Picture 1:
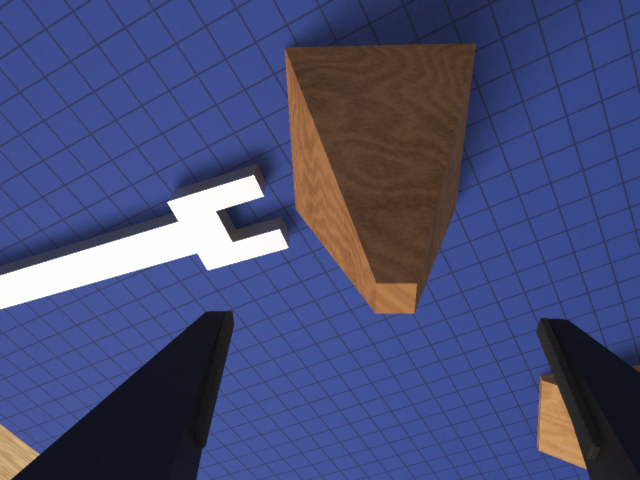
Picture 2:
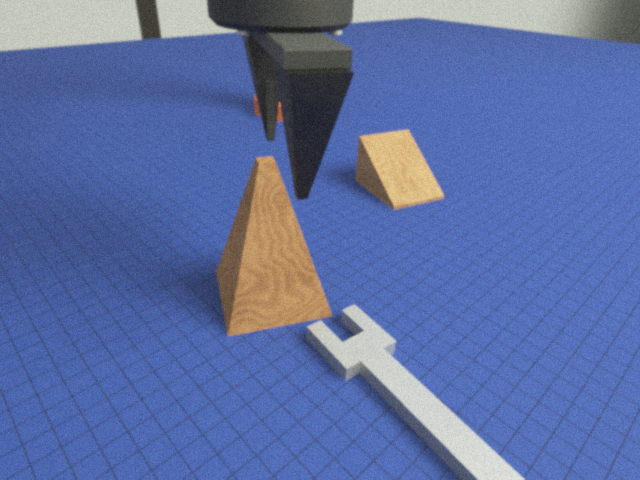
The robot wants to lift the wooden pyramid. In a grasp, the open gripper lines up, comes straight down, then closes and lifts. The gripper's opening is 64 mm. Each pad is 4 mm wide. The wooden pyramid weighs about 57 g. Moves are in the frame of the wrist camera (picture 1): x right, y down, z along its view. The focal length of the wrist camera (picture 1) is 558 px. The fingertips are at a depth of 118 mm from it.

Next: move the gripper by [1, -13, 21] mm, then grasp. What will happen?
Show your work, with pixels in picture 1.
Open fingertips: [252, 255] and [509, 260]
Their height above the table: 53 mm
Way in: clear.
The fingers overlap it by 15 mm from their tips.
Width at the pads: 22 mm
Once gripped, the pads press on it about 15° from head-on.
Weight: about 57 g
Center of mass: [380, 167], 9 mm horizontally from the middle of where it's gripped
The pads can hold that.
Answer: It's held firmly, and lifts cleanly.
